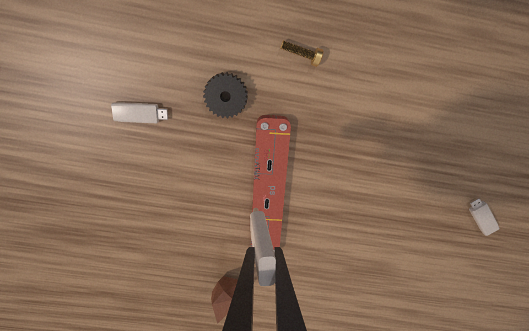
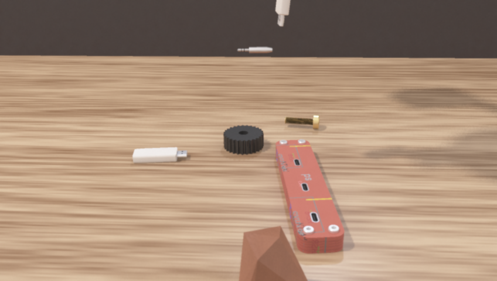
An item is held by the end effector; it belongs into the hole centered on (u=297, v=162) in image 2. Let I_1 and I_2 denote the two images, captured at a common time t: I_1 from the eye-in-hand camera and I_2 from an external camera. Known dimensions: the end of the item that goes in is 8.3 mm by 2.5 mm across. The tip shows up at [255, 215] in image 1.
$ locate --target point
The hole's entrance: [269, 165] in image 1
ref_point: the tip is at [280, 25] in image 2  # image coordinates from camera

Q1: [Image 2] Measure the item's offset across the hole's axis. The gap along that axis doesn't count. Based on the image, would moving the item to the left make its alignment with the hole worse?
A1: Yes
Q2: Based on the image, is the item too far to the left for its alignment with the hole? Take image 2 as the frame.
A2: Yes
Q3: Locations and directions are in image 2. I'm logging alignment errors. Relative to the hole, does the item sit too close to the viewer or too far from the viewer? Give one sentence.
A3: It sits too far from the viewer.
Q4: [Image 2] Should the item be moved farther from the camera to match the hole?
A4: No
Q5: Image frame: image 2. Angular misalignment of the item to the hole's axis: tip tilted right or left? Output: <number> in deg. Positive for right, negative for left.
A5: -6.0
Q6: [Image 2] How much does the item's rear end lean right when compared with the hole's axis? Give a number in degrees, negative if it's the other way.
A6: 6.0
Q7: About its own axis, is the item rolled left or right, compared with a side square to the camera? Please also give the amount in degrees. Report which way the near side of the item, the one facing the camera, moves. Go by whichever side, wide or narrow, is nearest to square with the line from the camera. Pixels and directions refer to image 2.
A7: Hard to tell from this view: somewhere between 12.0° left and 22.0° right. I'd look again from closer, or from another side.
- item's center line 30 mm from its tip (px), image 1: [264, 258]
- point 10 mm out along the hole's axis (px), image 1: [270, 170]
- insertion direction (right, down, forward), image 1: [-0.03, -0.38, 0.92]
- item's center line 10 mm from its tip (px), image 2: [282, 8]
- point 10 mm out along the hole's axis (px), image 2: [297, 148]
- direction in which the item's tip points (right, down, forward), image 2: [-0.10, 0.91, 0.40]
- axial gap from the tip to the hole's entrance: 87.2 mm
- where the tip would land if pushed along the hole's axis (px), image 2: [278, 155]
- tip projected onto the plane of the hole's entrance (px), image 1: [255, 151]
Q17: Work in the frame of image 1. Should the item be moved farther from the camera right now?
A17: Yes
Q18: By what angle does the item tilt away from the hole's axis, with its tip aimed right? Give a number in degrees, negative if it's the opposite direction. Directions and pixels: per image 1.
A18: -6.1
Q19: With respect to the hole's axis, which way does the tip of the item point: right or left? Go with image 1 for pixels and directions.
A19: left
